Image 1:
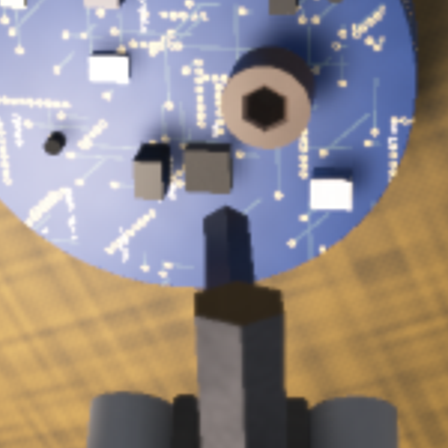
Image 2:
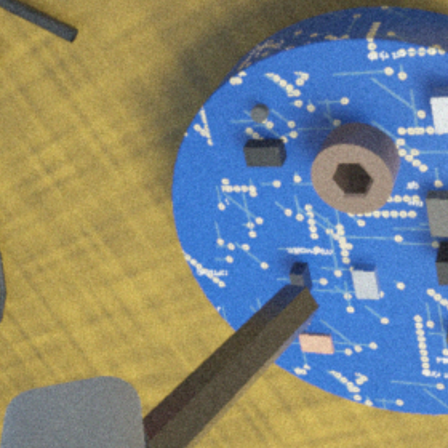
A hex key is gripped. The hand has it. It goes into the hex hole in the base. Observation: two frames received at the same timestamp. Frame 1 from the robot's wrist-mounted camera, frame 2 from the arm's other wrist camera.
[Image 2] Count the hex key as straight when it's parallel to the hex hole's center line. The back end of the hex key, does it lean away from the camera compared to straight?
No

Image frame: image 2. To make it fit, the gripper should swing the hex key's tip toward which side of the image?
Left

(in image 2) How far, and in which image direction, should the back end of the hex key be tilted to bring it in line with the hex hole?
12° to the right

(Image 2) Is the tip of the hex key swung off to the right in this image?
Yes.
